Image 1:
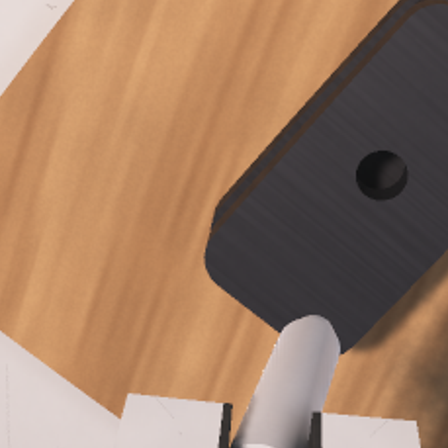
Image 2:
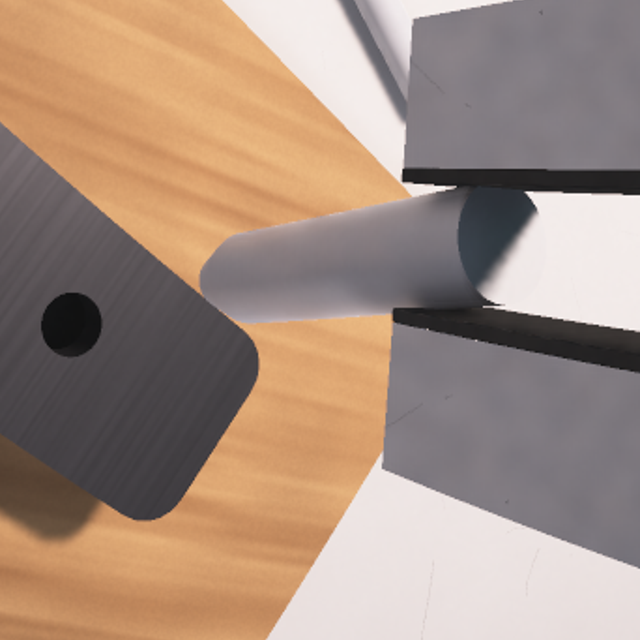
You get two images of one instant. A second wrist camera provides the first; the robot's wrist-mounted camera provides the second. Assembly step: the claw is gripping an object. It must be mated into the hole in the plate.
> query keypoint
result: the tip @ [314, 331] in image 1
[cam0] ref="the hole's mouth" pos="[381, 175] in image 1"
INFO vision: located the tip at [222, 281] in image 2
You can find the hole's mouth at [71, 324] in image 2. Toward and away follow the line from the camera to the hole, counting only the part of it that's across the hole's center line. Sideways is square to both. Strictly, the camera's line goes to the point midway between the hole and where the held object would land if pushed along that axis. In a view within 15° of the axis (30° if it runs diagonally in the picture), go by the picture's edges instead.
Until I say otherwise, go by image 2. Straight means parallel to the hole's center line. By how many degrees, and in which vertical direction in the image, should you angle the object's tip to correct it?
9.3° up

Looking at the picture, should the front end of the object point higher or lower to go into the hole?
higher

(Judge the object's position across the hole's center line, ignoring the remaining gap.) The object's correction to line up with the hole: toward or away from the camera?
Away

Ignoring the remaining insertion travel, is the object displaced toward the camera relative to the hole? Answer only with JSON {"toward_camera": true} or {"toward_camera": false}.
{"toward_camera": true}

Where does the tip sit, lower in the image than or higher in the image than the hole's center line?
Higher

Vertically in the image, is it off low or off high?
High
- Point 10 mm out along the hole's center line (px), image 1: [385, 190]
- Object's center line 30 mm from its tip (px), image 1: [278, 426]
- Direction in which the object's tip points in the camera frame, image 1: [0.13, -0.35, 0.93]
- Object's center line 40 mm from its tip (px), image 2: [480, 245]
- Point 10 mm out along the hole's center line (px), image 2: [94, 334]
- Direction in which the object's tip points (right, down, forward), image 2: [-0.59, 0.17, 0.79]
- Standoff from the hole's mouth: 62.6 mm
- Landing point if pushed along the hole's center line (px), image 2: [35, 239]
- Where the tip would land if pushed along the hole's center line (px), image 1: [311, 201]

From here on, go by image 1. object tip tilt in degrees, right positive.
9.3

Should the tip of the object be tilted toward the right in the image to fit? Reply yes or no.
no
